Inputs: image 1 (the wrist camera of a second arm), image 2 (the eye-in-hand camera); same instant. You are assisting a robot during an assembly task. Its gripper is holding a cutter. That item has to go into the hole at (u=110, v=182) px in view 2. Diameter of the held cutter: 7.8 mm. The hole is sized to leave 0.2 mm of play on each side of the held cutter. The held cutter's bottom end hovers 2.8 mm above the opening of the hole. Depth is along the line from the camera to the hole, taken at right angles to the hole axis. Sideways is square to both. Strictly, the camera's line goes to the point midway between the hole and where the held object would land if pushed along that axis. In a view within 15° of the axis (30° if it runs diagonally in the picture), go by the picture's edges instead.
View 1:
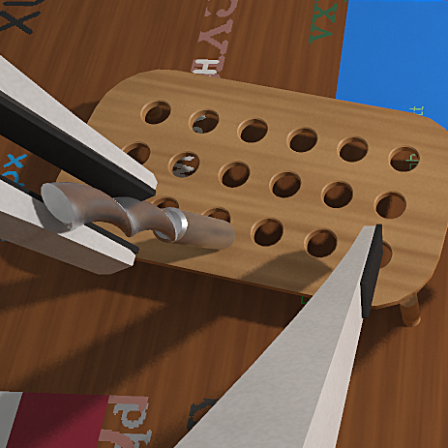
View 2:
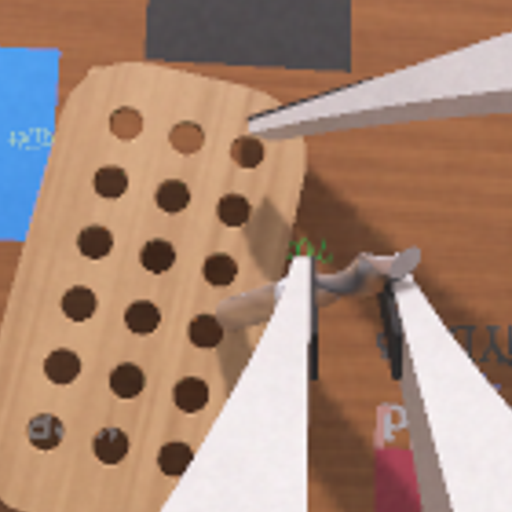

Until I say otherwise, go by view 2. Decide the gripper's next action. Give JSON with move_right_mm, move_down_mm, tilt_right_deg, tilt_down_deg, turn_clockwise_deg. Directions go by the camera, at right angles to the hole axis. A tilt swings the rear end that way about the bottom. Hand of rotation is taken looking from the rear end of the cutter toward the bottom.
{"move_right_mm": -29.1, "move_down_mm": -32.1, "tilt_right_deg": -22, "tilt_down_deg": 0, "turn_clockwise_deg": 0}
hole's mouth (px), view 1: (352, 148)
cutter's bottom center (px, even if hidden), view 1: (221, 235)
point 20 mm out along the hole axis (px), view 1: (341, 106)
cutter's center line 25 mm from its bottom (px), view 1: (183, 227)
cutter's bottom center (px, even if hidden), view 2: (229, 314)
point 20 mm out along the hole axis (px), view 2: (100, 157)
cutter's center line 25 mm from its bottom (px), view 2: (276, 301)
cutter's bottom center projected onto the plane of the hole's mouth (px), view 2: (229, 316)
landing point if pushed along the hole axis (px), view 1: (224, 239)
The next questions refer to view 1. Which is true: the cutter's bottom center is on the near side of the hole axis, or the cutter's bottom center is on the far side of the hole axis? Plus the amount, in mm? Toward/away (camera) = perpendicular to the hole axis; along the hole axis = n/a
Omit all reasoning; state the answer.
11.1 mm to the near side
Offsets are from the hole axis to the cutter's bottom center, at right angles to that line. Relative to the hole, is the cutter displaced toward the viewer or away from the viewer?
Toward the viewer
